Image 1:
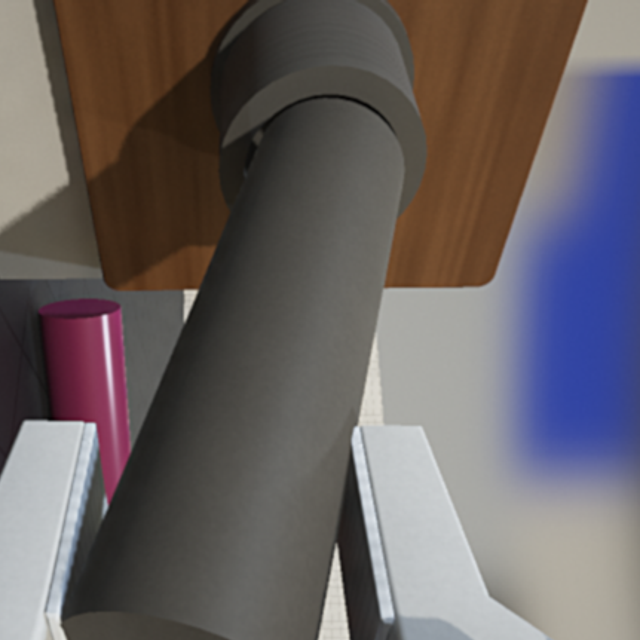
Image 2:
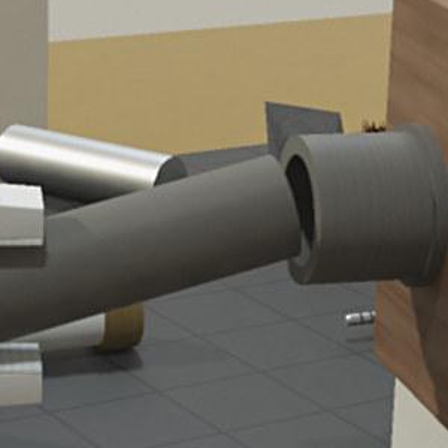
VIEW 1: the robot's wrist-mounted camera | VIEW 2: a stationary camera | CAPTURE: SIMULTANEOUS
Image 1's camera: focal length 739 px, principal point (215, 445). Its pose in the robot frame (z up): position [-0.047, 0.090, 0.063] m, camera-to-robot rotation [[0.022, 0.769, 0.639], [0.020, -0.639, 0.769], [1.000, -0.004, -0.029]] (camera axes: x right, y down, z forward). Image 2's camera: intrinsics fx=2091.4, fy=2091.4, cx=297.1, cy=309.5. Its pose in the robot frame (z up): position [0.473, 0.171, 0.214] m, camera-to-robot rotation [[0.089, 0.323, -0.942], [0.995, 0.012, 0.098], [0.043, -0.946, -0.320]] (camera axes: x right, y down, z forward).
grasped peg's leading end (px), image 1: (328, 171)
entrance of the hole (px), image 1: (321, 170)
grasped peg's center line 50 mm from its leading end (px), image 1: (265, 384)
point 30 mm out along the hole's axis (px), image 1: (336, 282)
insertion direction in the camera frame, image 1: [0.02, -0.78, 0.62]
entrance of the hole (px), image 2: (297, 210)
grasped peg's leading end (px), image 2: (283, 205)
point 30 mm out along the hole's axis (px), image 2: (174, 215)
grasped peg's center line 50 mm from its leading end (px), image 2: (81, 263)
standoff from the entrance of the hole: 3.1 mm
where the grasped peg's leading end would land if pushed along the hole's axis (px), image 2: (295, 205)
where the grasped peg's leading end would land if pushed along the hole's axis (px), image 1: (326, 161)
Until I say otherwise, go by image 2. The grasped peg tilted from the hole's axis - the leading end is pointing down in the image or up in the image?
up
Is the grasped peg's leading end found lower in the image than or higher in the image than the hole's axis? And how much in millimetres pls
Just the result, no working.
higher, 1.2 mm
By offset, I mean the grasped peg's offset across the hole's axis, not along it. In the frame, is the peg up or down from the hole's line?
It's up from the line in the frame.
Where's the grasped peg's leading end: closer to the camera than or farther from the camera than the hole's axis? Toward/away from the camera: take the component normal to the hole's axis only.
farther
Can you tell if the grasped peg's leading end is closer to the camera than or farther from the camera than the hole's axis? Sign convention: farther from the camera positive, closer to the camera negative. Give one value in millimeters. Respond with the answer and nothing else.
+1.4
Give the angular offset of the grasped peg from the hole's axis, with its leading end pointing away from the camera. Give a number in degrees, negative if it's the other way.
-3.8
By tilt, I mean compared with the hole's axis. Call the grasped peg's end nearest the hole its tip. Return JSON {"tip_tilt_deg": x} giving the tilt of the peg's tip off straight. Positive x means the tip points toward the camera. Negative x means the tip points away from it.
{"tip_tilt_deg": 3.8}
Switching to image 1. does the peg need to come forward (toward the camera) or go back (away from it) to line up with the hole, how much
back, 1.4 mm
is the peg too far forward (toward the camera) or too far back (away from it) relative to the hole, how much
too far forward, 1.4 mm
